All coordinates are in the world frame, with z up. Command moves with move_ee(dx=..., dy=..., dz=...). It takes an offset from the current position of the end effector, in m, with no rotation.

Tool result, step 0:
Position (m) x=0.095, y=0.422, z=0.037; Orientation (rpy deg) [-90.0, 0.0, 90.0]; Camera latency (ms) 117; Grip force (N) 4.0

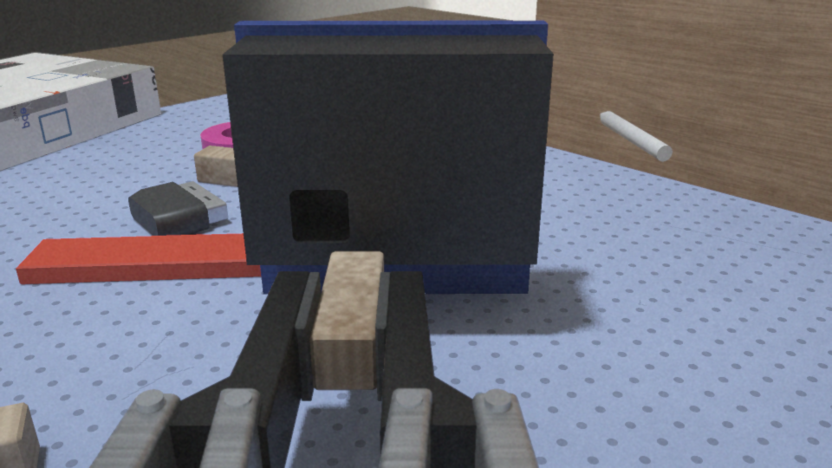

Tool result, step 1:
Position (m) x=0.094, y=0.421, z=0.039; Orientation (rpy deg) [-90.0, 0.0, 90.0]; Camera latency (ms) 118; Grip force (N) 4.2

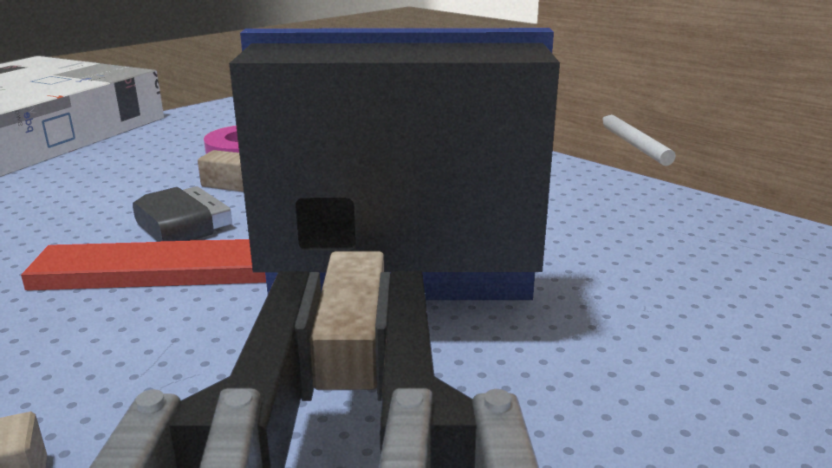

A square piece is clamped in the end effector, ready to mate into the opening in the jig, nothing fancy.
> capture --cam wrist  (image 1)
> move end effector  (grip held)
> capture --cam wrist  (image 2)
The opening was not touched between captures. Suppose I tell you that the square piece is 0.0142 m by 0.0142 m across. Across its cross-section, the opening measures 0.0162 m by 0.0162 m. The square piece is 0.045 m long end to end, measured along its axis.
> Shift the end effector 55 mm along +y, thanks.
move_ee(dx=0.000, dy=0.055, dz=0.000)
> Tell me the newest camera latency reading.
118 ms
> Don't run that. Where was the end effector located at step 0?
x=0.095, y=0.422, z=0.037
